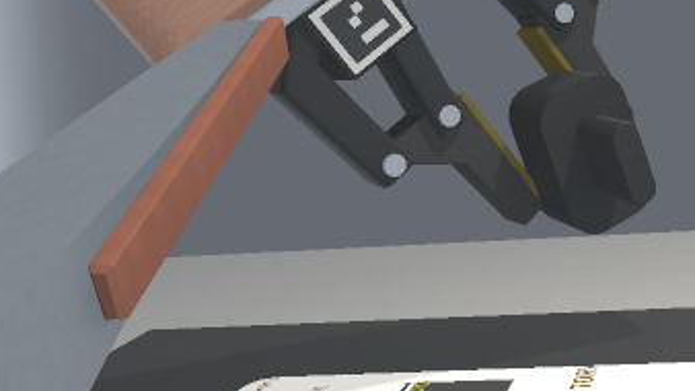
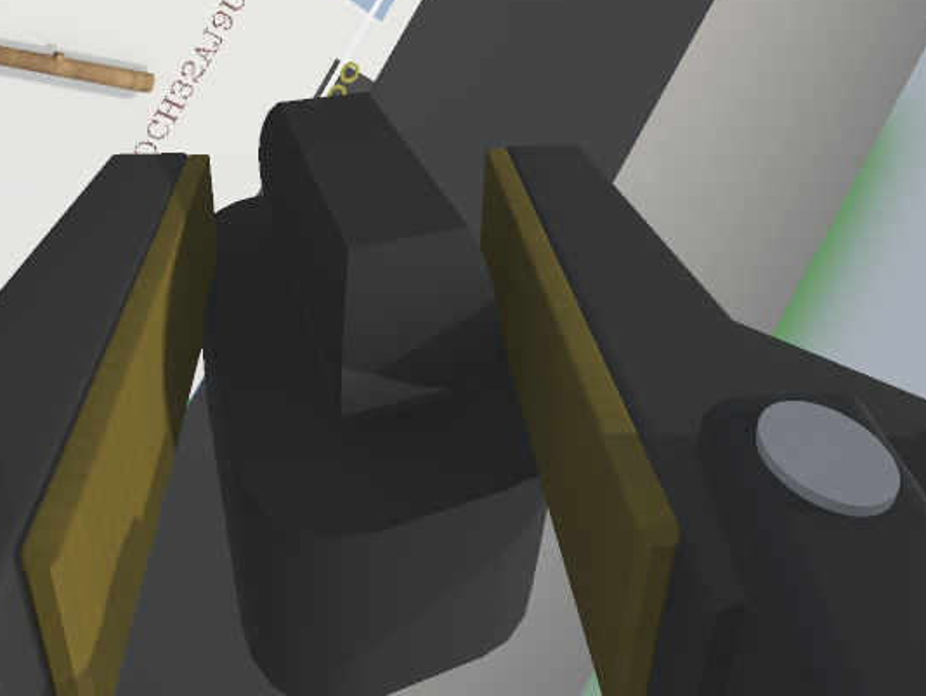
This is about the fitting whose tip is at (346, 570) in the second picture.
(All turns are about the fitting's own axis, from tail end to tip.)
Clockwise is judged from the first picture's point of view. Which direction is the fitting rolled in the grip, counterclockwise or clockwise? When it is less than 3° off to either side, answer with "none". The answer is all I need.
clockwise

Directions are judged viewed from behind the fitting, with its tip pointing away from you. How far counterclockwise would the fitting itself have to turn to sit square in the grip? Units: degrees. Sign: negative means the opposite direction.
-16.8

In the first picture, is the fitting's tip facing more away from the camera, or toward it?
toward
